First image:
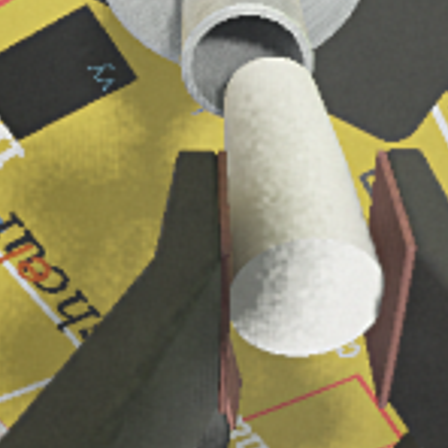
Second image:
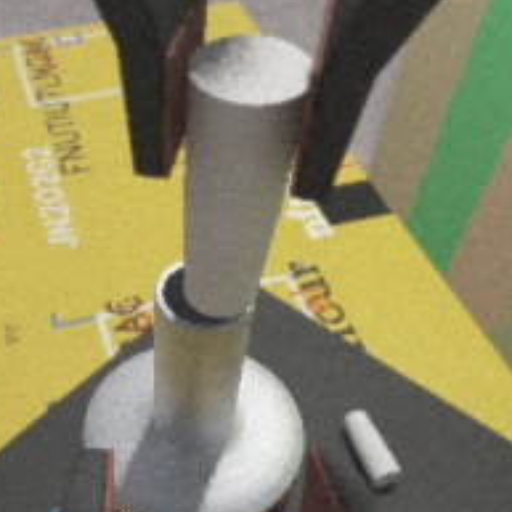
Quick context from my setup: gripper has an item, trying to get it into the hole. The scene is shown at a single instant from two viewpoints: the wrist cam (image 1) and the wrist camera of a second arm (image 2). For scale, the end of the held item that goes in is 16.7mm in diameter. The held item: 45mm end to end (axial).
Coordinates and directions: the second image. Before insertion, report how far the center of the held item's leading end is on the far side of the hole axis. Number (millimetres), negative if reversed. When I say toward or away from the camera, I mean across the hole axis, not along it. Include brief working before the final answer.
The second image: tip at (219, 290), hole at (204, 292)
The first image: tip at (270, 98), hole at (247, 66)
Let g be the gap along the axis, d the offset away from the second image's camera, and s the offset to the right in the second image
s ≈ 3.0 mm
In the second image it looks 0.5 mm out along the axis: 0.69 g + 0.72 d - 0.01 s = 0.5
In the first image it looks 5.1 mm out along the axis: 0.47 g - 0.88 d = 5.1
Solving: g = 4.4 mm, d = -3.5 mm
Answer: -3.5
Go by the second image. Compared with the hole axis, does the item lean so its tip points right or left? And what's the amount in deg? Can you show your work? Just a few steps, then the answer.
Tip at (219, 290)
30 mm back along its center line: (238, 158)
If it were straight, that would be at (234, 157)
The difference has a component of 3.7 px right
At about 6.38 px/mm, that's 3.7 / 6.38 = 0.6 mm
Its back end leans asin(0.6 / 30) = 1° that way, so its tip points left
Answer: 1° left
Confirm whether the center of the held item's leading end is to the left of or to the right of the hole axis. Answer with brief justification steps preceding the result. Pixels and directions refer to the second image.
Tip at (219, 290), hole at (204, 292)
Gap along the axis ≈ 4.4 mm
Pushed straight in, it lands at (218, 305)
Its miss has a component of 14.8 px right
Scale that way ≈ 5.01 px/mm
Offset = 14.8 / 5.01 = 3.0 mm
Answer: right
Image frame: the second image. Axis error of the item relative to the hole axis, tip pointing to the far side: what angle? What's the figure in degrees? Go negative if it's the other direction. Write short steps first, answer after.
Tip at (219, 290)
30 mm back along its center line: (238, 158)
If it were straight, that would be at (234, 157)
The difference has a component of 0.8 px to the near side
At about 3.9 px/mm, that's 0.8 / 3.9 = 0.2 mm
Its back end leans asin(0.2 / 30) = 0° that way
Answer: 0
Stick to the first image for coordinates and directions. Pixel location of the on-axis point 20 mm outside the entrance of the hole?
(255, 135)
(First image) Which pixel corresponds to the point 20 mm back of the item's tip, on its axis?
(284, 173)
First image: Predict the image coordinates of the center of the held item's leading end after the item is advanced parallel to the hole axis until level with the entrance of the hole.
(268, 83)
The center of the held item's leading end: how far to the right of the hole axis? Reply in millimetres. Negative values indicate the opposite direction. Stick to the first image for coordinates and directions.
+2.9
